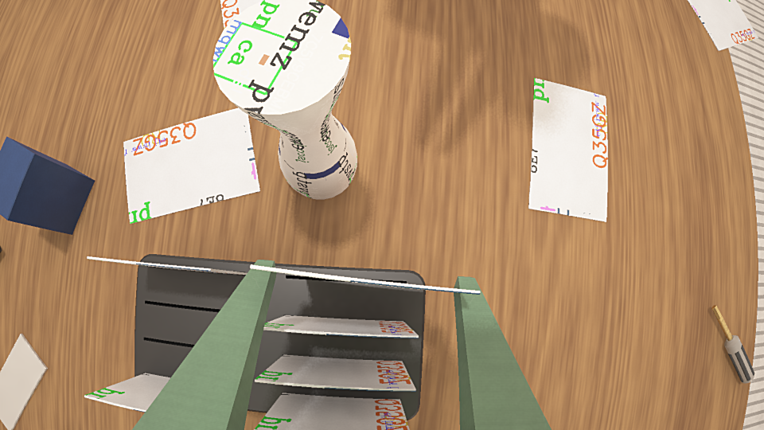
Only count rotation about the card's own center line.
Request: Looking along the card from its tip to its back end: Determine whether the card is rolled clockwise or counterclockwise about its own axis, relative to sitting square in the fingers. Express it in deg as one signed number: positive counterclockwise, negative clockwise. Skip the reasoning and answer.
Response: +1.8
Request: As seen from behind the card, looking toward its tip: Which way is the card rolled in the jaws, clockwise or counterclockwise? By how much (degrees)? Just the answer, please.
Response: 1.8° clockwise
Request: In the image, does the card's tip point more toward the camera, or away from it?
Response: away
